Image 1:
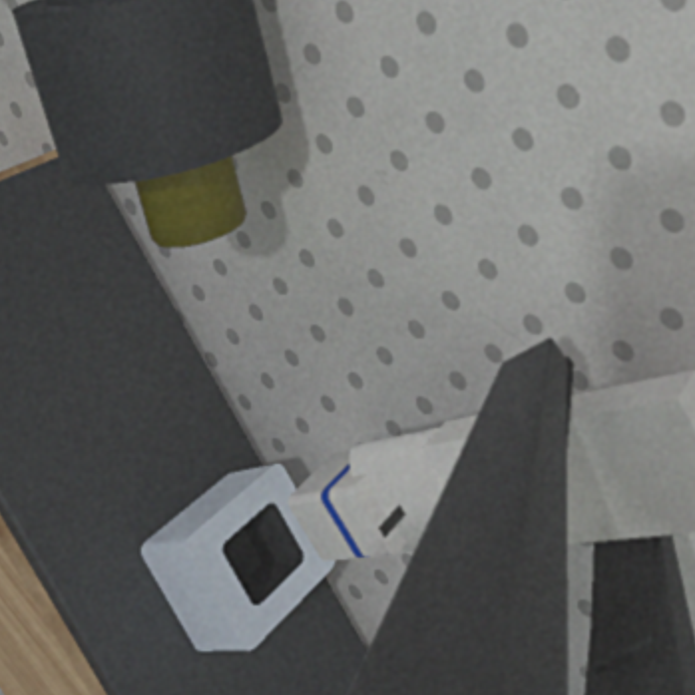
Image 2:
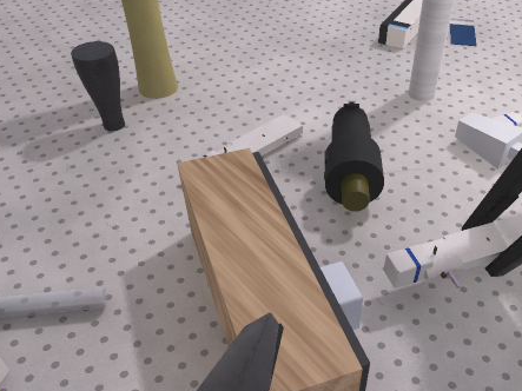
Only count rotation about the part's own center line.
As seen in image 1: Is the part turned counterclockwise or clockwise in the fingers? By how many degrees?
clockwise, 8 degrees
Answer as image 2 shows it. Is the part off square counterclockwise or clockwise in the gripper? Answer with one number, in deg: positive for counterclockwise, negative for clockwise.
8
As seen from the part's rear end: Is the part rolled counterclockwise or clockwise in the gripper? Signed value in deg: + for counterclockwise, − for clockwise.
-8
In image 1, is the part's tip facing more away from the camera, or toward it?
away
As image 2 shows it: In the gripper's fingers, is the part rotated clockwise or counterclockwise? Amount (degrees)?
counterclockwise, 8 degrees
